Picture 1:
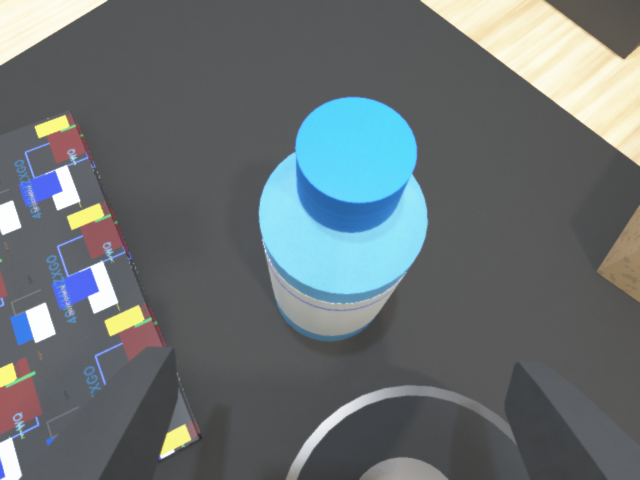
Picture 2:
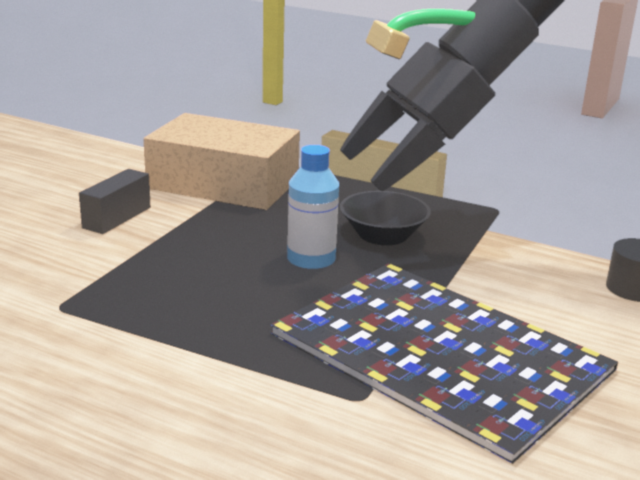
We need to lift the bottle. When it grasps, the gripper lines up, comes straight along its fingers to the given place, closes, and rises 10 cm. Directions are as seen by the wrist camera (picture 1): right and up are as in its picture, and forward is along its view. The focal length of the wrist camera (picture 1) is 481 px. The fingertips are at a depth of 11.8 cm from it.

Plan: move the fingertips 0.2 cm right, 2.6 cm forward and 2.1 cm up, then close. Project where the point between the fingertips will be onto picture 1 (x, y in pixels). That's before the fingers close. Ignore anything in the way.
[345, 283]

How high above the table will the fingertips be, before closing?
7.6 cm

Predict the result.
It slips out as the fingers close.

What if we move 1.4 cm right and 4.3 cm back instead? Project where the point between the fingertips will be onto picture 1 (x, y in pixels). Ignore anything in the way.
[445, 454]
